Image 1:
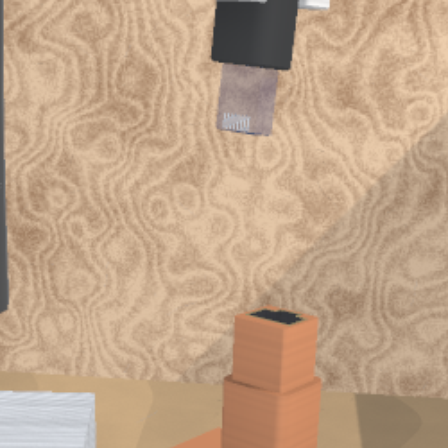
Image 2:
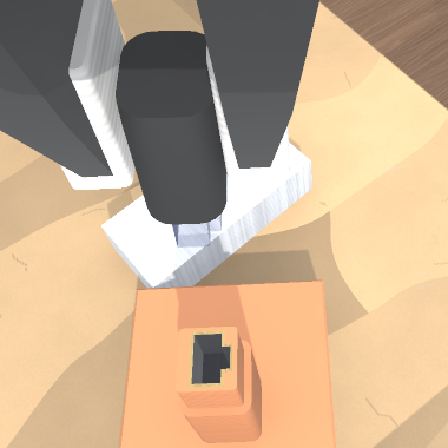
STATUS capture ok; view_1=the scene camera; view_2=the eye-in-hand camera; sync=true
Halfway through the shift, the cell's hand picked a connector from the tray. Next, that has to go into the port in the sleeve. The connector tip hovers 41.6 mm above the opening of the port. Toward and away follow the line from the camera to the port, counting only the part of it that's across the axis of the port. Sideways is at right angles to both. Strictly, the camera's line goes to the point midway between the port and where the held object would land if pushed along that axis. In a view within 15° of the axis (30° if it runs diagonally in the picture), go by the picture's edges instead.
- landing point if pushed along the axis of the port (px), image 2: [221, 299]
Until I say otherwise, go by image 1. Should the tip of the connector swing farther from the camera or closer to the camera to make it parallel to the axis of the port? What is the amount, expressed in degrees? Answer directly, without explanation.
farther, 3 deg
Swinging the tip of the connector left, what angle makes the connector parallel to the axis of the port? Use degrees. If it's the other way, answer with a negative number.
-4
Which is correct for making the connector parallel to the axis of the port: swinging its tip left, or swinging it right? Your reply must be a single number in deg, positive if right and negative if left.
4
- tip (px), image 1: [243, 132]
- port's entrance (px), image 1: [276, 316]
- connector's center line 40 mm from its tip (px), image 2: [172, 101]
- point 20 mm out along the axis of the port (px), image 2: [193, 330]
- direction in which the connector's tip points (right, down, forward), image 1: [-0.12, 0.94, 0.32]
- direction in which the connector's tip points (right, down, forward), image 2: [-0.01, 0.57, 0.82]
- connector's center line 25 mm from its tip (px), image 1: [255, 20]
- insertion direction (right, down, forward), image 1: [-0.06, 0.92, 0.38]
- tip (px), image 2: [195, 222]
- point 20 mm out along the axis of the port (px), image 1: [281, 234]
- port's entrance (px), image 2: [207, 358]
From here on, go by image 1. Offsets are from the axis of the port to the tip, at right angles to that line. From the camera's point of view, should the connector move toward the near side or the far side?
Toward the near side.
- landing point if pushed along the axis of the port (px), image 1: [236, 302]
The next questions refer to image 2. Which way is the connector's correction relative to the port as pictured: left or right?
Left
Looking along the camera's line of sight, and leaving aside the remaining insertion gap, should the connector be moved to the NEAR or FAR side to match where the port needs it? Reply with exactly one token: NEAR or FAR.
NEAR
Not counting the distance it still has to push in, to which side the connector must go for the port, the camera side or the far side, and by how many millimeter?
To the camera side, 13 mm.
